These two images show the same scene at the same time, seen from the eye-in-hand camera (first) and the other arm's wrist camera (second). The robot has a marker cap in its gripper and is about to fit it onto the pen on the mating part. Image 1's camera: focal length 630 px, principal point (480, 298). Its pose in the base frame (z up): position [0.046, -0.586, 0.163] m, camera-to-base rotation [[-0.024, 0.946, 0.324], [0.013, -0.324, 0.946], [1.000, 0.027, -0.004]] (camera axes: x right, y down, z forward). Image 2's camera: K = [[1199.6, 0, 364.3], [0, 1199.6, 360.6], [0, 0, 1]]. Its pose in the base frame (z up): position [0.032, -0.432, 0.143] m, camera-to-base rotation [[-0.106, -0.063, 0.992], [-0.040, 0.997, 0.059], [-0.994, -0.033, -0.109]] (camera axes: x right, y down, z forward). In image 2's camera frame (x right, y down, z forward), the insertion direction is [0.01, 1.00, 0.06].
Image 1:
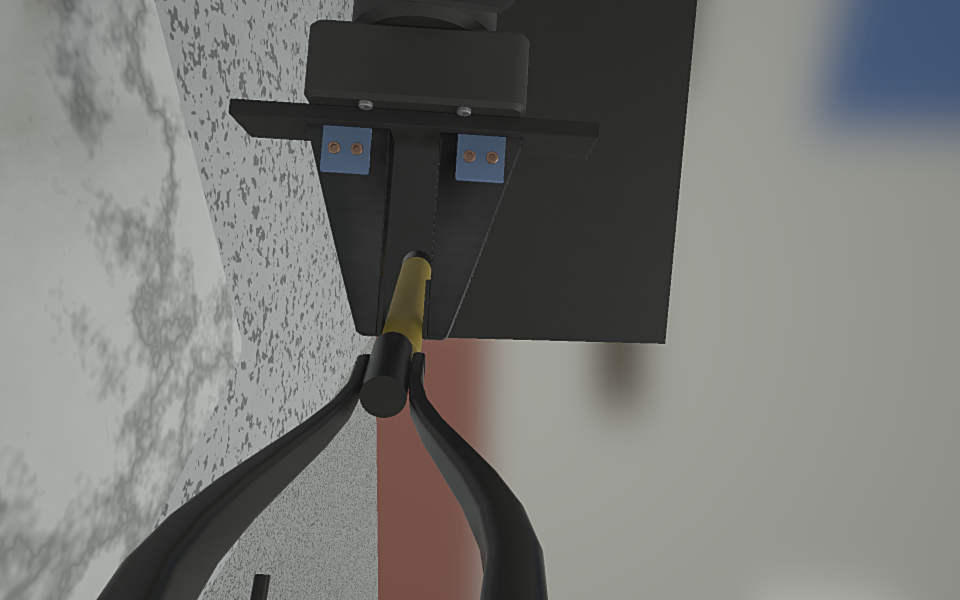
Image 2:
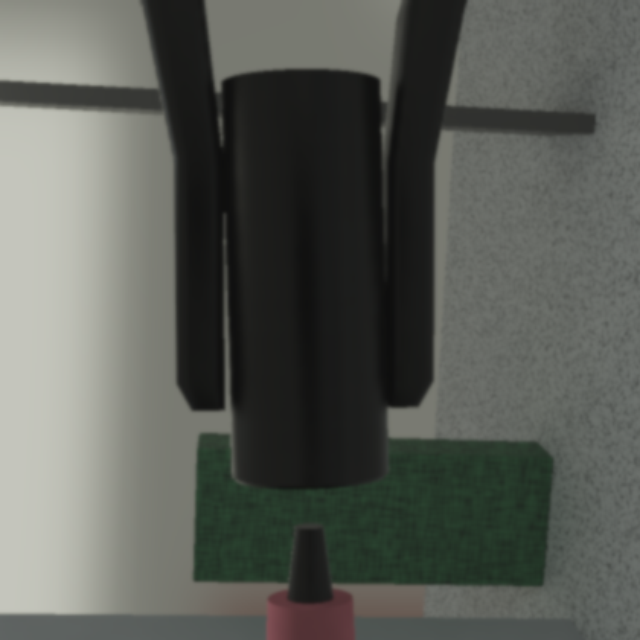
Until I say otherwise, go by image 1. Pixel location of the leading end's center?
(392, 349)

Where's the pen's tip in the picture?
(393, 376)

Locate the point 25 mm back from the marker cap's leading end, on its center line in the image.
(384, 389)

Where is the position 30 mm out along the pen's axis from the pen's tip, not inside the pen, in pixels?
(383, 427)

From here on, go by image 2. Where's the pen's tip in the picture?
(309, 526)

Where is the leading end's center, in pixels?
(310, 477)

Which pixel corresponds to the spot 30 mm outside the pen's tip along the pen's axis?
(305, 166)

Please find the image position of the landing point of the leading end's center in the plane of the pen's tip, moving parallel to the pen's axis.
(311, 557)

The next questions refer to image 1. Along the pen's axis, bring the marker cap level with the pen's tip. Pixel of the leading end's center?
(394, 341)

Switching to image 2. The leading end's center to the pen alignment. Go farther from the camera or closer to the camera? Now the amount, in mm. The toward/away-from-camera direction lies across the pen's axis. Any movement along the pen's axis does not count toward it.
farther, 12 mm

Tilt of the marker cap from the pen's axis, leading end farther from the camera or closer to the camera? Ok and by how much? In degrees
0°

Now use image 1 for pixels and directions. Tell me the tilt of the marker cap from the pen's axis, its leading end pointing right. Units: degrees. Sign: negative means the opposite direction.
-1

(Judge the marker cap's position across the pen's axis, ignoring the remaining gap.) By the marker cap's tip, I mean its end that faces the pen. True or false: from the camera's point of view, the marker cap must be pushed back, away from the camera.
True

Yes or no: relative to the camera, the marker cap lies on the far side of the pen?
No
